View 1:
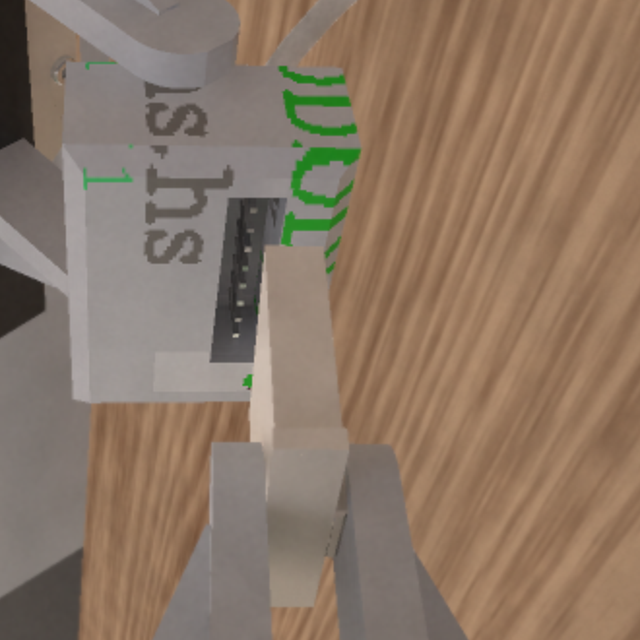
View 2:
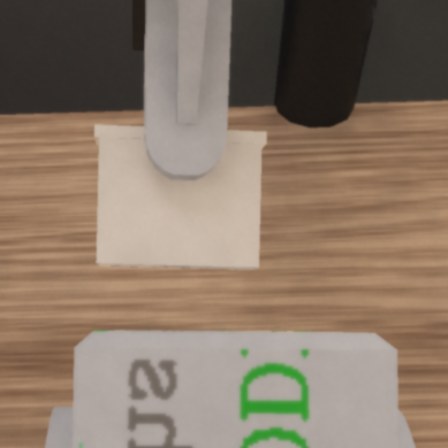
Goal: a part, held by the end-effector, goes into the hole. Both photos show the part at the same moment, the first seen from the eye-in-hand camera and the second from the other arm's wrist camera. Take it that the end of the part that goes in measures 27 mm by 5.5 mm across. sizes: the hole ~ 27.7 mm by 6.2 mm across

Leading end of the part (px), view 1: (282, 334)
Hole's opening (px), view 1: (245, 287)
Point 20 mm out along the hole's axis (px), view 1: (262, 435)
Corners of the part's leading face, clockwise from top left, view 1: (264, 243), (323, 244), (298, 409), (249, 409)
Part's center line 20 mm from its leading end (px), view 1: (293, 507)
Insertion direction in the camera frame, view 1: [-0.06, -0.73, 0.68]
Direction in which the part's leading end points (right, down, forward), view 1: [0.00, -0.74, 0.67]
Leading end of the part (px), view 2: (177, 267)
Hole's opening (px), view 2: (205, 331)
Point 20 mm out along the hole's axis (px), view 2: (205, 211)
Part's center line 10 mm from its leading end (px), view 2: (178, 209)
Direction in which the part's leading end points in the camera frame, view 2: [-0.02, 1.00, 0.01]
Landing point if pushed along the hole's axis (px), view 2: (176, 330)
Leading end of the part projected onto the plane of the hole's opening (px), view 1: (272, 258)
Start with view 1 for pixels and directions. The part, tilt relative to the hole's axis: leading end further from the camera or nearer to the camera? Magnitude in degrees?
0 deg
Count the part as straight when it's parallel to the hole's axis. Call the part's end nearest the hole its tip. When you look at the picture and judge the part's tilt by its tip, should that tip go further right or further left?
The tip should go further left.
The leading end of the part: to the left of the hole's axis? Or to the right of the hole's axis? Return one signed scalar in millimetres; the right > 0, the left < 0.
3
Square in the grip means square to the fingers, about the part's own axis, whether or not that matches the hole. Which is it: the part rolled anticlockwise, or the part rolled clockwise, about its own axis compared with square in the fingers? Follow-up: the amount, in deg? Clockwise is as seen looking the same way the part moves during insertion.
0 deg
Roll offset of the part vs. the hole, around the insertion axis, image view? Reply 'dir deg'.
ccw 3
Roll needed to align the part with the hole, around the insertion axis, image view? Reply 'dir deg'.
cw 3
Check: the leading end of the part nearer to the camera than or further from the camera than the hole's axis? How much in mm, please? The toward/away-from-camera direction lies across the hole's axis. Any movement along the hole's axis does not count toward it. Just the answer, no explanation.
Nearer, 4 mm
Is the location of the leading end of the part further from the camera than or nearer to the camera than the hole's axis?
Nearer
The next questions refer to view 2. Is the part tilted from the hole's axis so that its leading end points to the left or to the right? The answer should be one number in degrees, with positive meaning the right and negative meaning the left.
-1
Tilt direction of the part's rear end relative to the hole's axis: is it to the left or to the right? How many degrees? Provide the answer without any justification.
Right, 1 deg
